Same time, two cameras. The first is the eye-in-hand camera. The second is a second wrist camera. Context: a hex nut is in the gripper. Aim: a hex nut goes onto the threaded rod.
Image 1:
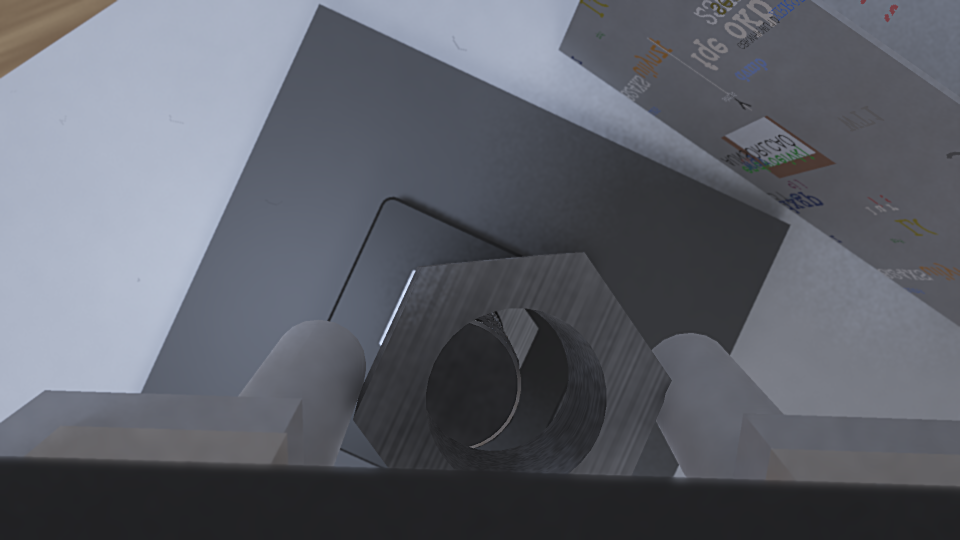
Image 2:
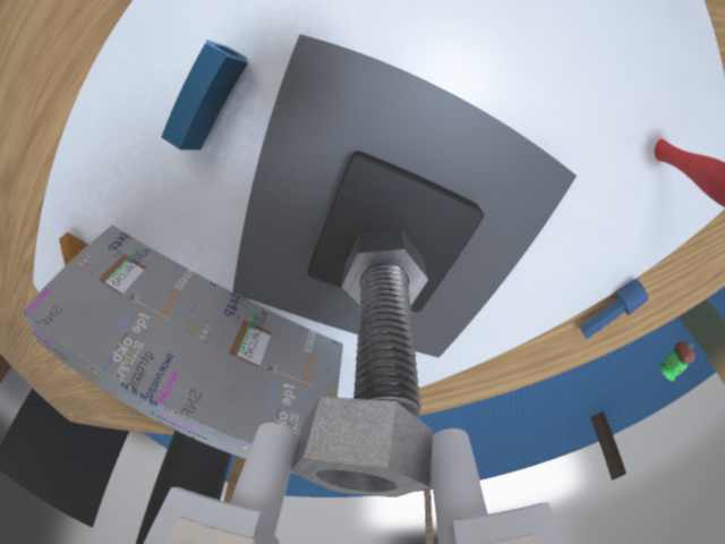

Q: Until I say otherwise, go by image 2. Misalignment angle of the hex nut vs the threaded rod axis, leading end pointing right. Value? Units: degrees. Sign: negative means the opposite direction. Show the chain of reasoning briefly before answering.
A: Leading end at (366, 426)
10 mm back along its center line: (360, 458)
If it were straight, that would be at (364, 458)
The difference has a component of 4.2 px left
At about 3.8 px/mm, that's 4.2 / 3.8 = 1.1 mm
Its rear end leans asin(1.1 / 10) = 6° that way, so its leading end points right
=> 6
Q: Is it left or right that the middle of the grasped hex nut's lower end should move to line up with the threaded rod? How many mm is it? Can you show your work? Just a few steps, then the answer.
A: Leading end at (366, 426), threaded rod at (386, 417)
Gap along the axis ≈ 2.2 mm
Pushed straight on, it lands at (366, 419)
Its miss has a component of 20.3 px left
Scale that way ≈ 3.55 px/mm
Offset = 20.3 / 3.55 = 5.7 mm
=> Right, 5.7 mm
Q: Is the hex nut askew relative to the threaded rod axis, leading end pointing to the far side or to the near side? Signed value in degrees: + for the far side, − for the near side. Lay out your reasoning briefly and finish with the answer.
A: If it were straight, the hex nut would be seen about 65° from end-on
It's seen about 66° from end-on
Its rear end leans 66 - 65 = 1° to the far side, so its leading end points to the near side
=> -1
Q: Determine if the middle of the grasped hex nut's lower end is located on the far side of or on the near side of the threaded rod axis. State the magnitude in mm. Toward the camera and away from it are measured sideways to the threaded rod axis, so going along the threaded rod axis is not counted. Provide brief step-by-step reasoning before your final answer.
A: Leading end at (366, 426), threaded rod at (386, 417)
Gap along the axis ≈ 2.2 mm
Pushed straight on, it lands at (366, 419)
Its miss has a component of 2.8 px to the far side
Scale that way ≈ 1.54 px/mm
Offset = 2.8 / 1.54 = 1.8 mm
=> Far side, 1.8 mm
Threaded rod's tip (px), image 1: (453, 385)
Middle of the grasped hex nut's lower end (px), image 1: (495, 375)
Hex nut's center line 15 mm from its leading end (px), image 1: (514, 396)
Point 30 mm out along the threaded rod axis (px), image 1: (447, 442)
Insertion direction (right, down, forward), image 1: [-0.02, -0.02, 1.00]
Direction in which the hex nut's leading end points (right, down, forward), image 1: [-0.13, -0.01, 0.99]
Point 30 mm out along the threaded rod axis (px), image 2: (386, 521)
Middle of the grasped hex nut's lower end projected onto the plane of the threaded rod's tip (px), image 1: (494, 372)
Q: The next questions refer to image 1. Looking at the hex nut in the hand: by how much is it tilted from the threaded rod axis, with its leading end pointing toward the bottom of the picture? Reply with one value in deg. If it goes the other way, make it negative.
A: 0
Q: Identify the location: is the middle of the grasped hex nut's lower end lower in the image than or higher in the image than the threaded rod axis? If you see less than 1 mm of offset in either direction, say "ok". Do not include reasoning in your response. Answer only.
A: Higher
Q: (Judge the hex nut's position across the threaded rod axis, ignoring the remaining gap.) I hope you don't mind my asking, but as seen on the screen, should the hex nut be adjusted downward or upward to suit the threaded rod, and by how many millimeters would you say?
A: Downward, 1.7 mm
